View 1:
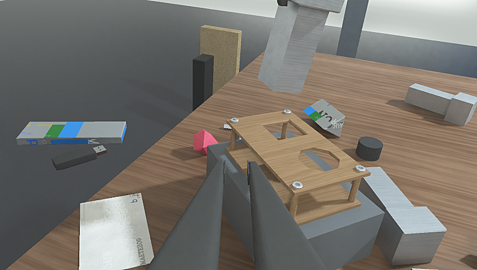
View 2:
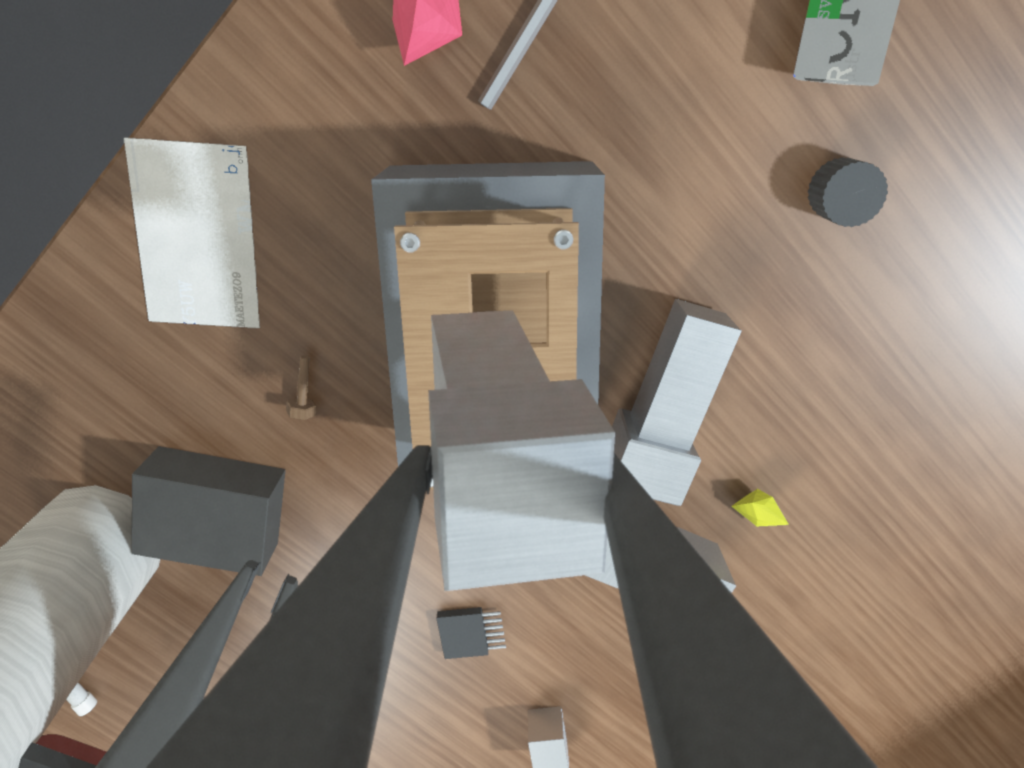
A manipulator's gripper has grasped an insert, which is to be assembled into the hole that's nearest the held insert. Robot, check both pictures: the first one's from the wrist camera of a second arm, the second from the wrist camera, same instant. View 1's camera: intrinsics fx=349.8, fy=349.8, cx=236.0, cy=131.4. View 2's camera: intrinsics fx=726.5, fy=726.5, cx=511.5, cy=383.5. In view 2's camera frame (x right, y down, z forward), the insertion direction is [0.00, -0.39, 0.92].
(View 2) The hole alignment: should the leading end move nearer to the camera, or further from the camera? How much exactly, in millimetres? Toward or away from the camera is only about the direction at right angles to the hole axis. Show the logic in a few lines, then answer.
View 2: leading end at [473, 350], hole at [509, 310]
View 1: leading end at [278, 85], hole at [284, 129]
Let g be the gap along the axis, d the offset away from view 2's camera, and s the offset to the right in view 2
s ≈ -11.5 mm
In view 2 it looks 13.2 mm out along the axis: 0.3 g + 0.95 d + 0.07 s = 13.2
In view 1 it looks 33.8 mm out along the axis: 0.88 g - 0.4 d + 0.24 s = 33.8
Solving: g = 42.2 mm, d = 1.4 mm
Final answer: 1.4 mm nearer
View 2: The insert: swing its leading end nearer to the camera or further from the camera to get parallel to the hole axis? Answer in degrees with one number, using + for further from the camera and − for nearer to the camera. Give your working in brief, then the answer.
Leading end at [473, 350]
50 mm back along its center line: [496, 423]
If it were straight, that would be at [463, 417]
The difference has a component of 4.4 px further from the camera
At about 3.42 px/mm, that's 4.4 / 3.42 = 1.3 mm
Its back end leans asin(1.3 / 50) = 1° that way, so its leading end points nearer to the camera
Final answer: 1
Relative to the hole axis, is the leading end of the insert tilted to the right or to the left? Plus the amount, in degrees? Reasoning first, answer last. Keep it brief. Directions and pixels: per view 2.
Leading end at [473, 350]
50 mm back along its center line: [496, 423]
If it were straight, that would be at [463, 417]
The difference has a component of 33.7 px to the right
At about 3.81 px/mm, that's 33.7 / 3.81 = 8.8 mm
Its back end leans asin(8.8 / 50) = 10° that way, so its leading end points to the left
Final answer: 10° left
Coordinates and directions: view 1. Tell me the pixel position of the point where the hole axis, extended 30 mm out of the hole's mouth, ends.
[288, 97]
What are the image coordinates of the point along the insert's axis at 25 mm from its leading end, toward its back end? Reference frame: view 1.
[288, 55]
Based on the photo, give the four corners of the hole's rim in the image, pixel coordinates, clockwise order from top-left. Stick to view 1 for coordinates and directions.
[262, 124], [288, 119], [306, 134], [278, 139]
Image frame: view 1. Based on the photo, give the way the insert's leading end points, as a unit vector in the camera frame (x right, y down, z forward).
[-0.24, 0.86, 0.44]
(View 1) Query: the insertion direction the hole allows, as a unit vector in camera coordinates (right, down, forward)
[-0.06, 0.87, 0.49]
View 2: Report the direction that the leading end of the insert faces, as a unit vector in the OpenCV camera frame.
[-0.17, -0.42, 0.89]
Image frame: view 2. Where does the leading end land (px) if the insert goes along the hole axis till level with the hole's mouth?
[478, 311]
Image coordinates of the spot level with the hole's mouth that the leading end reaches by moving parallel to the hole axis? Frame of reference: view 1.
[272, 131]
